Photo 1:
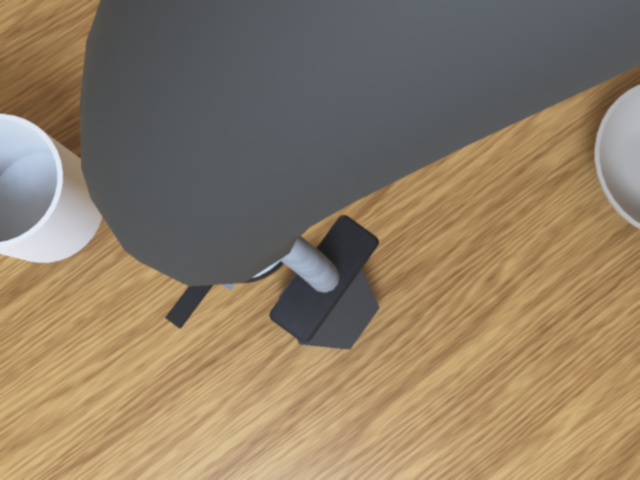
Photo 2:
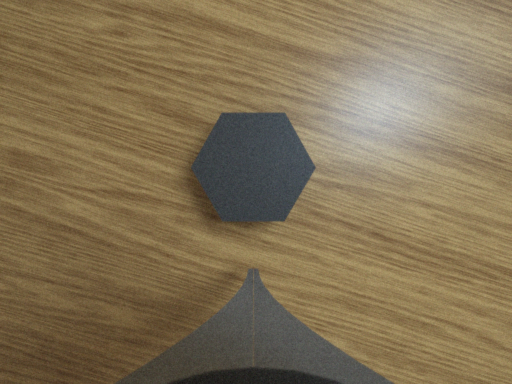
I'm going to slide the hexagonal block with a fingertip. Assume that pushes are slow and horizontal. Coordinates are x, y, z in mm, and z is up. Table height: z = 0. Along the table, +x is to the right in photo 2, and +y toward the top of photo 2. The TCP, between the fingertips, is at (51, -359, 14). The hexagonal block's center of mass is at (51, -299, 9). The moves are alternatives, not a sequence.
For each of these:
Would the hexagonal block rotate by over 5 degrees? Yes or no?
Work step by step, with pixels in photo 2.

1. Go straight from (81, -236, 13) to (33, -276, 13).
Center of mass: (253, 168)
Path: (306, 56) to (223, 127)
Looking along the push, its line passes 29 mm right of the center of mass.
Pushing on the right turns it counterclockwise.
Answer: Yes

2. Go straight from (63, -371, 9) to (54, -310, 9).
Center of mass: (253, 168)
Path: (273, 286) to (258, 187)
Looking along the push, its line passes 1 mm right of the center of mass.
That leaves almost no lever to turn it.
Answer: No

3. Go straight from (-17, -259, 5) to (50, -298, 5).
Center of mass: (253, 168)
Path: (140, 103) to (252, 168)
The line of the push goes through the center of mass.
That leaves almost no lever to turn it.
Answer: No

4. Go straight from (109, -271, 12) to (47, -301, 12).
Center of mass: (253, 168)
Path: (354, 120) to (246, 171)
The line of the push goes through the center of mass.
That leaves almost no lever to turn it.
Answer: No

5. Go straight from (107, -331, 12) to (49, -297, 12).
Center of mass: (253, 168)
Path: (348, 222) to (251, 165)
Looking along the push, its line passes 1 mm right of the center of mass.
That leaves almost no lever to turn it.
Answer: No

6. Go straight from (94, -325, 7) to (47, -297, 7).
Center of mass: (253, 168)
Path: (324, 210) to (247, 165)
The line of the push goes through the center of mass.
That leaves almost no lever to turn it.
Answer: No
